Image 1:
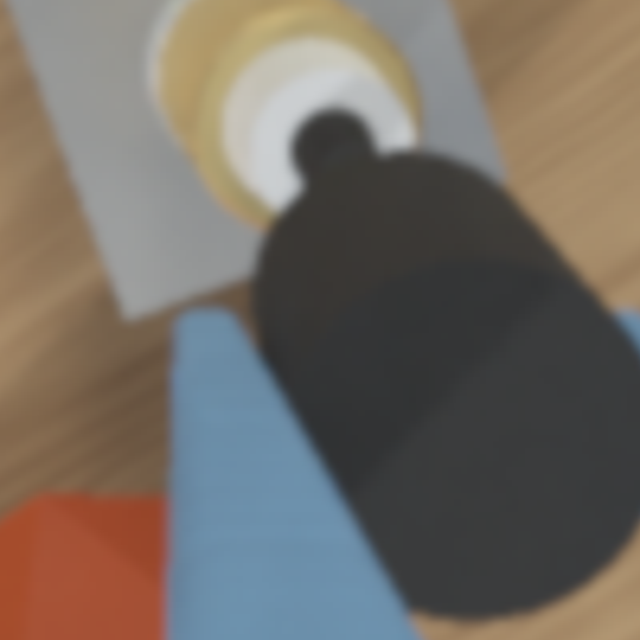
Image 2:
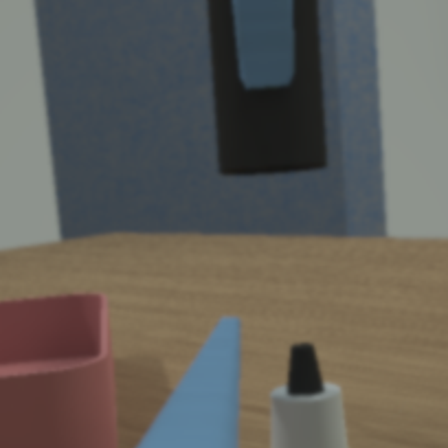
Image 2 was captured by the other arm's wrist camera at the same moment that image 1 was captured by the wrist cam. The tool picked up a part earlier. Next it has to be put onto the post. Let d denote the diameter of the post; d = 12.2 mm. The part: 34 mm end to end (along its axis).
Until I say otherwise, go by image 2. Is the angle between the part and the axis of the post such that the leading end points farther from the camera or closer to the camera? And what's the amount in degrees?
5.1 deg closer
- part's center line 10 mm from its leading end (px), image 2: x=269, y=104
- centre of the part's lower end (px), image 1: x=399, y=294
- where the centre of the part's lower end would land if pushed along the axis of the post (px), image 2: x=286, y=344
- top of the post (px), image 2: x=302, y=345
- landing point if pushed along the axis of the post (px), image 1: x=322, y=203
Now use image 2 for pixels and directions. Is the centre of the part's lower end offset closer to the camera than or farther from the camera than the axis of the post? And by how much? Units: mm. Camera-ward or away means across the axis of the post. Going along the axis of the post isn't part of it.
1.3 mm farther
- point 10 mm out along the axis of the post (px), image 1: x=377, y=198
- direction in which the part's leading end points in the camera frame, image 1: [0.09, -0.18, 0.98]
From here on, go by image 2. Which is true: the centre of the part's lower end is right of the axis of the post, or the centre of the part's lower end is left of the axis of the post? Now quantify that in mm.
2.5 mm left
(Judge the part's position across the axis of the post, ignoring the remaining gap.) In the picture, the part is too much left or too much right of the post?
Too much left
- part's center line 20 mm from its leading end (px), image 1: x=439, y=374
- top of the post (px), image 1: x=350, y=169
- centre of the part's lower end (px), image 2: x=273, y=170
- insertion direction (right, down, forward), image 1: [0.00, -0.21, 0.98]
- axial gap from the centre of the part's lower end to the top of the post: 27.0 mm
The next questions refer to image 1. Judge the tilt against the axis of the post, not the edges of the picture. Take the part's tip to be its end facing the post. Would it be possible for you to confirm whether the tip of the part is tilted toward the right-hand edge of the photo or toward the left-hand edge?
It is tilted toward the right-hand edge.
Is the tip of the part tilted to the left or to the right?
The tip is tilted to the right.
